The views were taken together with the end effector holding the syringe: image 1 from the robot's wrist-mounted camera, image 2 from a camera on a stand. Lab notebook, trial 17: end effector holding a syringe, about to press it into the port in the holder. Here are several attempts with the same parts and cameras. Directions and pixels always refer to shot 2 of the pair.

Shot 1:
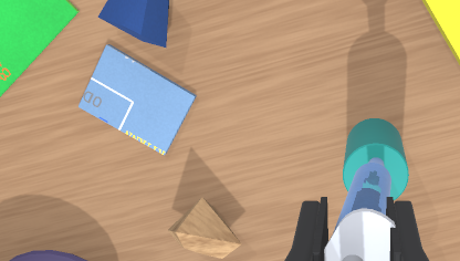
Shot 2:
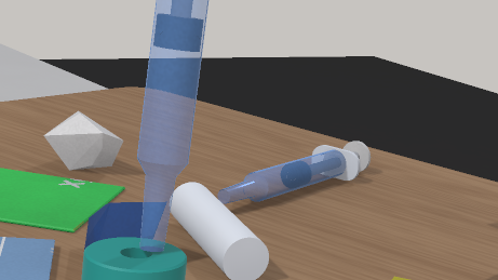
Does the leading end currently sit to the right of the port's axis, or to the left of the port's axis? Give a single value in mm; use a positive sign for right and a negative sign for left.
2.8
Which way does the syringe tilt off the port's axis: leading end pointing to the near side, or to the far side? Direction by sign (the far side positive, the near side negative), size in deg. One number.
-6
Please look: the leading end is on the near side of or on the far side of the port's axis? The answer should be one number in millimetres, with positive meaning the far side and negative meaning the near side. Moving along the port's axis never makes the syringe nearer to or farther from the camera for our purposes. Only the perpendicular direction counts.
1.8

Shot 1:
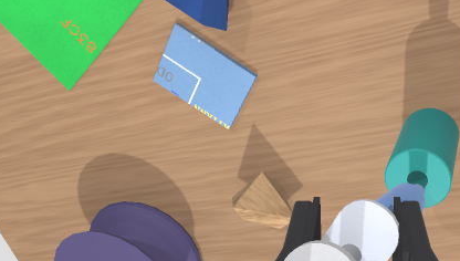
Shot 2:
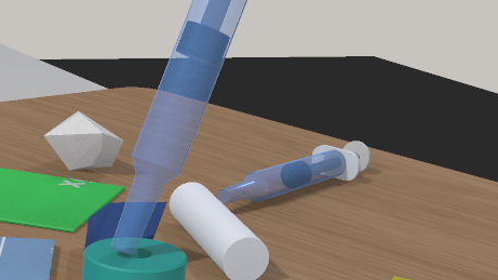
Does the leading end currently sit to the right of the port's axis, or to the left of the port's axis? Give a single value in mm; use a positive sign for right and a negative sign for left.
-2.6
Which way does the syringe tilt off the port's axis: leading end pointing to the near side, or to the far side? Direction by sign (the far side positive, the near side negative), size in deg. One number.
-14
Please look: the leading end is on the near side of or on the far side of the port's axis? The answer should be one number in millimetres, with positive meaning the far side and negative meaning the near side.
-1.9

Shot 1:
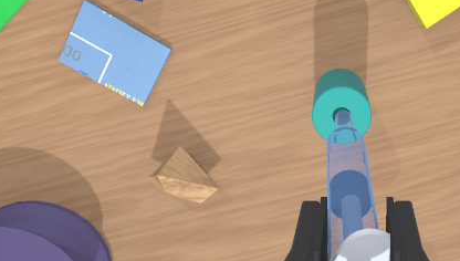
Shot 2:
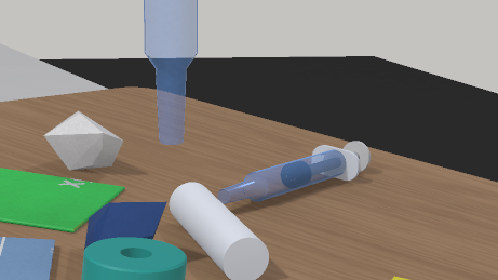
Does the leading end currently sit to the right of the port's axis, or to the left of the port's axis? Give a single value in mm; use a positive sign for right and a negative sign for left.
4.4
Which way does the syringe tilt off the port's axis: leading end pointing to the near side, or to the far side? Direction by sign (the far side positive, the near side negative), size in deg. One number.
5
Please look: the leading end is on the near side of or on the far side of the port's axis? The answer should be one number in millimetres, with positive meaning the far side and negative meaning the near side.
2.9

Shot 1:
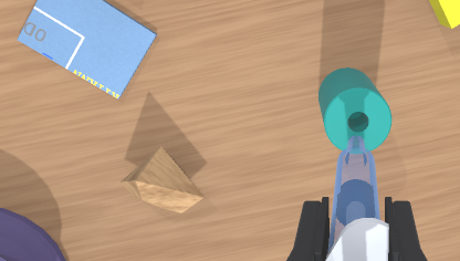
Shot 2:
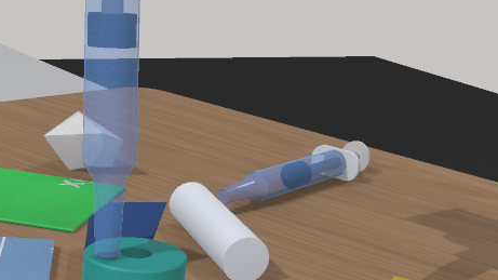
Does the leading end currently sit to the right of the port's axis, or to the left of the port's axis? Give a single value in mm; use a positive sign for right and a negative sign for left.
-5.1
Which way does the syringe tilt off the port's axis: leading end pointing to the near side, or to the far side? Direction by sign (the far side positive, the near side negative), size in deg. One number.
-6
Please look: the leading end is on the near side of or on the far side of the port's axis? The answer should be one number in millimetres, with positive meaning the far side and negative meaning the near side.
-3.1
